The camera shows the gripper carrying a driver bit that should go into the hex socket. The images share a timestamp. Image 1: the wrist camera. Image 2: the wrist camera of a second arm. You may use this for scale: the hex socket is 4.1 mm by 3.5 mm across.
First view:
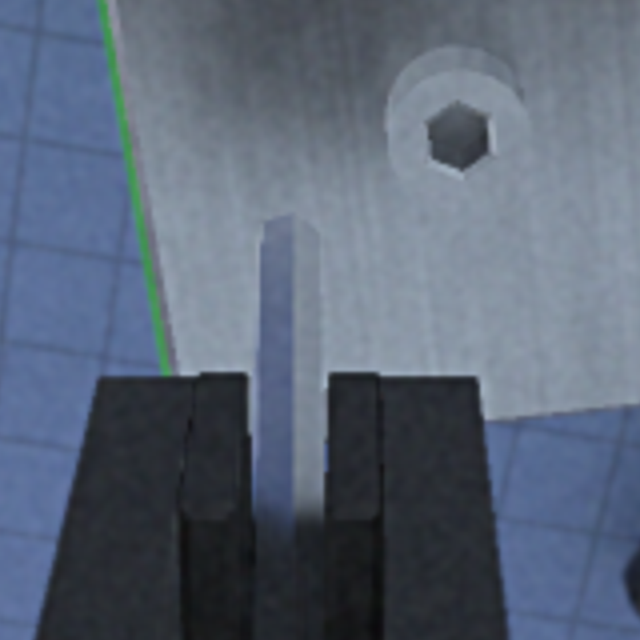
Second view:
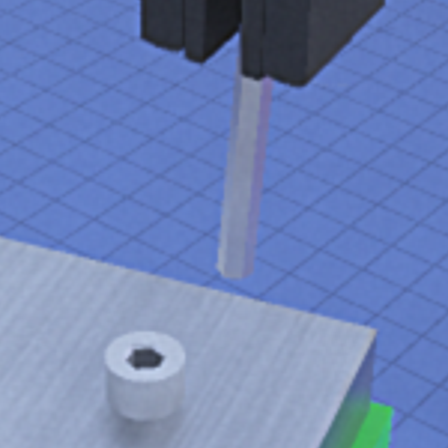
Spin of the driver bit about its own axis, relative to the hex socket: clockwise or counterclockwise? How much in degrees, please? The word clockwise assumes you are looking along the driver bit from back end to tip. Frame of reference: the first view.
18° clockwise
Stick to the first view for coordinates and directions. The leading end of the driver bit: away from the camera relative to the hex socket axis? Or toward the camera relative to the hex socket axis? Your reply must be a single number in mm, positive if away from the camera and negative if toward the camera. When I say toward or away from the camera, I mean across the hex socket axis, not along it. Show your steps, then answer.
The first view: tip at x=287, y=239, hex socket at x=459, y=140
The second view: tip at x=234, y=272, hex socket at x=145, y=356
Let g be the gap along the axis, d the offset away from the first view's camera, and s the offset to the right in the first view
s ≈ -9.8 mm
In the first view it looks 3.9 mm out along the axis: 0.3 g + 0.95 d + 0.11 s = 3.9
In the second view it looks 8.1 mm out along the axis: 0.78 g + 0.56 d + 0.3 s = 8.1
Solving: g = 13.4 mm, d = 1.0 mm
Final answer: 1.0
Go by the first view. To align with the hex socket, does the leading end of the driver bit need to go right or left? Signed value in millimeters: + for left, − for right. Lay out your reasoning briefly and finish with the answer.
Tip at x=287, y=239, hex socket at x=459, y=140
Gap along the axis ≈ 13.6 mm
Pushed straight in, it lands at x=293, y=160
Its miss has a component of 166.8 px left
Scale that way ≈ 17.09 px/mm
Offset = 166.8 / 17.09 = 9.8 mm
Final answer: -9.8
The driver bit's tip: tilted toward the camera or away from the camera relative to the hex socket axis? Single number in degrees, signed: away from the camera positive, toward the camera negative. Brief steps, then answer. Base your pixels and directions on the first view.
If it were straight, the driver bit would be seen about 20° from end-on
It's seen about 30° from end-on
Its back end leans 30 - 20 = 10° away from the camera, so its tip points toward the camera
Final answer: -10
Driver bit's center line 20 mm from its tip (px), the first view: x=287, y=458
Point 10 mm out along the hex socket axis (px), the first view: x=466, y=196
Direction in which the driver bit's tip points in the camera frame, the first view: [-0.02, -0.60, 0.80]
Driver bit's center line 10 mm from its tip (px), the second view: x=243, y=179
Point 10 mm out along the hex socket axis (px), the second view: x=143, y=279
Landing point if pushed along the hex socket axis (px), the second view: x=231, y=378
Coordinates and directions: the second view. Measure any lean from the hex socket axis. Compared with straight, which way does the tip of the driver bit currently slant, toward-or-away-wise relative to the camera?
Toward the camera
